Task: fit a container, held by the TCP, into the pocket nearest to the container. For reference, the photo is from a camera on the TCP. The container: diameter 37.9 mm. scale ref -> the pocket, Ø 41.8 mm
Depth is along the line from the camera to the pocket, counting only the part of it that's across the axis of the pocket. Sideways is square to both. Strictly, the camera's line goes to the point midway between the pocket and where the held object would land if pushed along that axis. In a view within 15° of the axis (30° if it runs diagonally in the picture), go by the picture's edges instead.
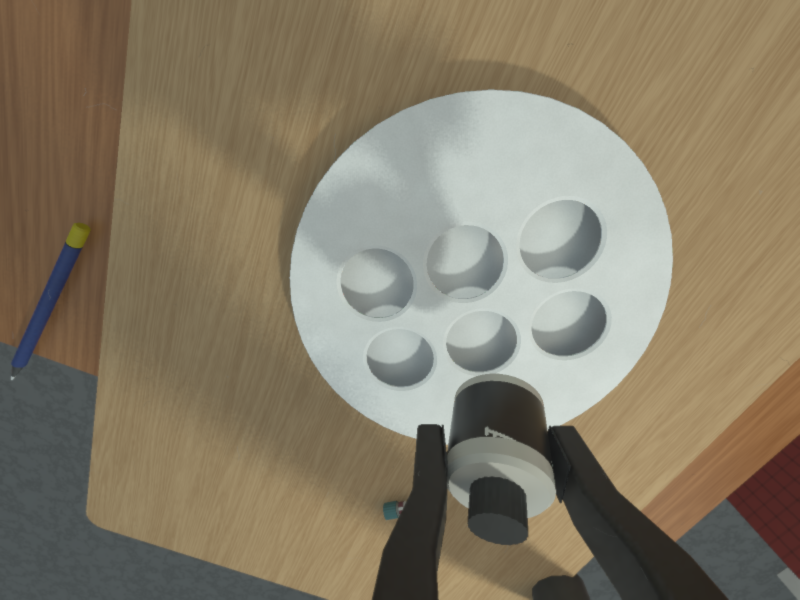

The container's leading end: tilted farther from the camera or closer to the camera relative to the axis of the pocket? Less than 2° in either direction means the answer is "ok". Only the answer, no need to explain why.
Closer
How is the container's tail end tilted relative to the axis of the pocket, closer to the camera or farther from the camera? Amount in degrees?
Farther, 6°
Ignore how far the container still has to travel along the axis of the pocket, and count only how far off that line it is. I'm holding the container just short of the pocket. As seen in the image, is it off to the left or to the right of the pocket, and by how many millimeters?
To the left, 1.3 mm
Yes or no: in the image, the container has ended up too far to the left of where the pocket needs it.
Yes
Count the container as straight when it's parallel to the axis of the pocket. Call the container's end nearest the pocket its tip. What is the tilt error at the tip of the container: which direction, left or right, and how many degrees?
Right, 13°
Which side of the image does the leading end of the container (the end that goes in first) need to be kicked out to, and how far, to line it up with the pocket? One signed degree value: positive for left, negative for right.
13°
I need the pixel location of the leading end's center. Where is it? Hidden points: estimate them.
(497, 402)
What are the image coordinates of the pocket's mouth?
(481, 343)
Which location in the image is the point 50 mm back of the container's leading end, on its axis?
(497, 519)
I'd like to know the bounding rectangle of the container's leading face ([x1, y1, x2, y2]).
[459, 373, 538, 427]
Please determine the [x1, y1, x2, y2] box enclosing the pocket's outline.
[446, 311, 517, 373]
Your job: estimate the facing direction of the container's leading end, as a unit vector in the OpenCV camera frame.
[0.23, -0.53, 0.82]
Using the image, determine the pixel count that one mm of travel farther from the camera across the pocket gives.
1.5
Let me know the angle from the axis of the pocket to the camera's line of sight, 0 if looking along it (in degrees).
31°
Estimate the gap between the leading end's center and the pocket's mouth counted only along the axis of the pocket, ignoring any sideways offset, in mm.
55.0 mm
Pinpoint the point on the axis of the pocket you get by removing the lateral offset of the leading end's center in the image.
(501, 404)
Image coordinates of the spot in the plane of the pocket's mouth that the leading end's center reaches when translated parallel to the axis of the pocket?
(478, 341)
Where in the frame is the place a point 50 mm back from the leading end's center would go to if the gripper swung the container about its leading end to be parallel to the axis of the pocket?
(530, 506)
